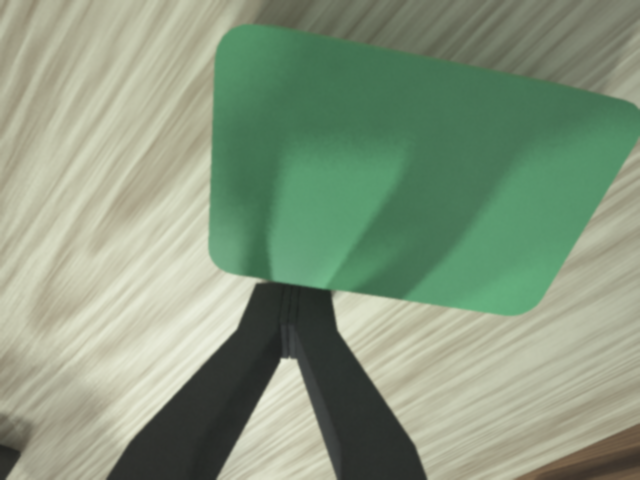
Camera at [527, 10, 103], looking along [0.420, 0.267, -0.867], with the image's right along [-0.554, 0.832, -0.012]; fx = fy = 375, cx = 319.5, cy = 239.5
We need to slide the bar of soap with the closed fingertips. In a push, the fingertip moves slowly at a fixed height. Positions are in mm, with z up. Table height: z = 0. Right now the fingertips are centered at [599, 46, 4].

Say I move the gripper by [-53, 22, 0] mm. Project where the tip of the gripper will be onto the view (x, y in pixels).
[453, 214]

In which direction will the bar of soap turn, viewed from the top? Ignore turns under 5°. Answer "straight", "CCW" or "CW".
CCW
